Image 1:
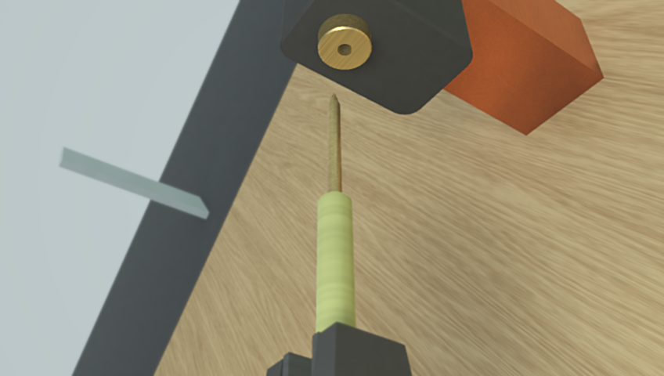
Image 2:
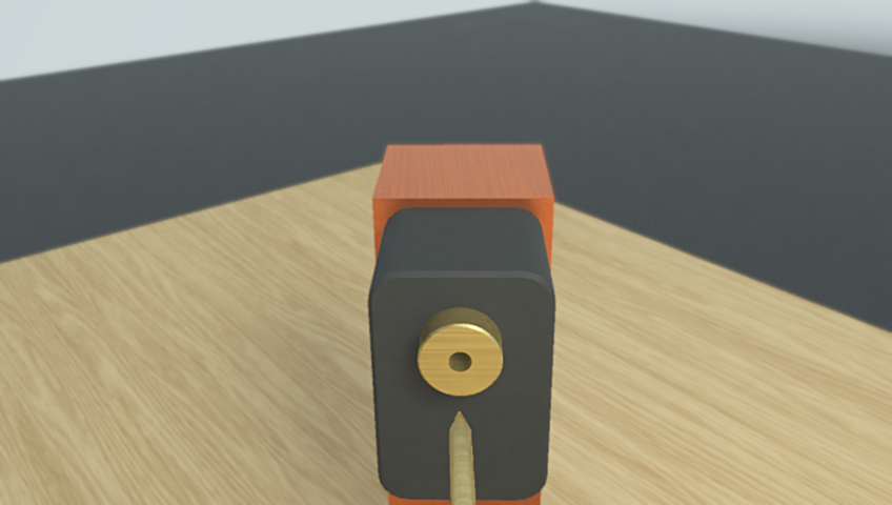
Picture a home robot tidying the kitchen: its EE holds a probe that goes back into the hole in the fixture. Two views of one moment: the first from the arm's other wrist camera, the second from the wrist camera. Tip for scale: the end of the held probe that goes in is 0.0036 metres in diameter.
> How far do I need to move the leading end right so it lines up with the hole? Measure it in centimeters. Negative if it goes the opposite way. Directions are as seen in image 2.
0.0
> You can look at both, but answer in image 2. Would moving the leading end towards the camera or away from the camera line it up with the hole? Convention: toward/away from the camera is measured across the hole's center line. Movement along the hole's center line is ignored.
Away
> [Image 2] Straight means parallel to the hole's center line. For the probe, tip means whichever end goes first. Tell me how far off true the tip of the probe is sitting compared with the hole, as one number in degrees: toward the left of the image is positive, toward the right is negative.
2°
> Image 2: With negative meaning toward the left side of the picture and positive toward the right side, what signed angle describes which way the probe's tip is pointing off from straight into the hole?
-2°
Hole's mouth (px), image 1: x=344, y=49
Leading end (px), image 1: x=333, y=93
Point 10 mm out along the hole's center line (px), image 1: x=345, y=71
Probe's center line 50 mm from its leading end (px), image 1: x=335, y=234
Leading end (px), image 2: x=459, y=413
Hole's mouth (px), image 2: x=460, y=361
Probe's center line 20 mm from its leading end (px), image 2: x=462, y=492
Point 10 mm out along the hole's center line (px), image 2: x=459, y=391
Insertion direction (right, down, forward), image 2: [0.03, -0.42, 0.91]
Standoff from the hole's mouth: 2.2 cm
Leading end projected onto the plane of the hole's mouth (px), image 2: x=460, y=343
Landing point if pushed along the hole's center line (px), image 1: x=334, y=43
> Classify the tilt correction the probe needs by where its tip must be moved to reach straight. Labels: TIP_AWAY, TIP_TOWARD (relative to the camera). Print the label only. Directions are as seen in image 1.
TIP_TOWARD
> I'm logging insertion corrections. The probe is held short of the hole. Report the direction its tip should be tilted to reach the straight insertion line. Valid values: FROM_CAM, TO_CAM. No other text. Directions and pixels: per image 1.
TO_CAM
